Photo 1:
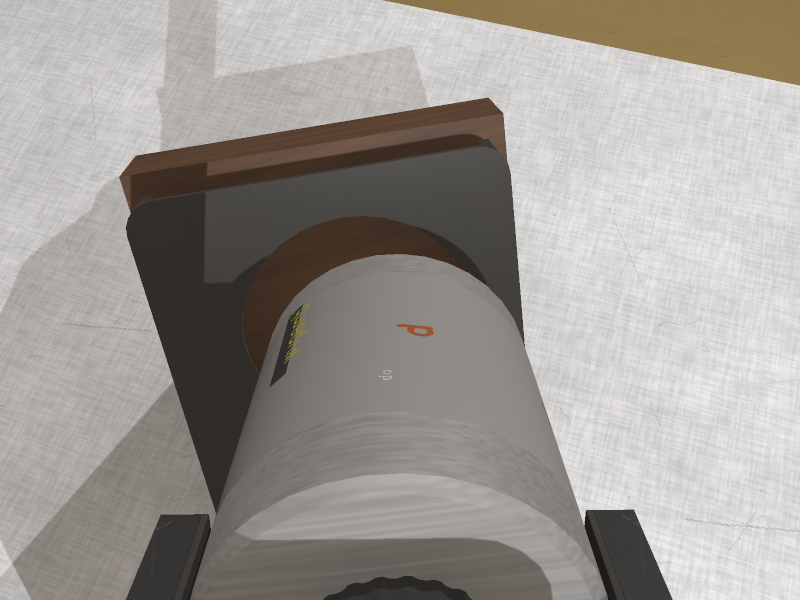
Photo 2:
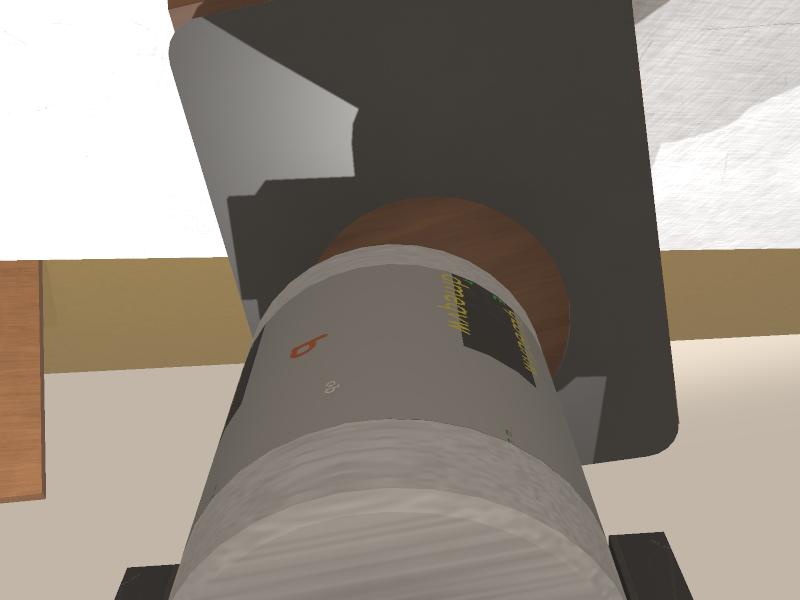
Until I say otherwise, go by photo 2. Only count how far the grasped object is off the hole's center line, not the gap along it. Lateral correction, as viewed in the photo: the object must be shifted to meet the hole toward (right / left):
Right
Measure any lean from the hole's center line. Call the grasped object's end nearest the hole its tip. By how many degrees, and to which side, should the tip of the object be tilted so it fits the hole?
5° to the right
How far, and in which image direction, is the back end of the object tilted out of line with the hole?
5° to the right
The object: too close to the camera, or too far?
Too far
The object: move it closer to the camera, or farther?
Closer
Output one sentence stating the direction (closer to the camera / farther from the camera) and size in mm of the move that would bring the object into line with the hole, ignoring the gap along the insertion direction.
Move it 2.3 mm closer to the camera.
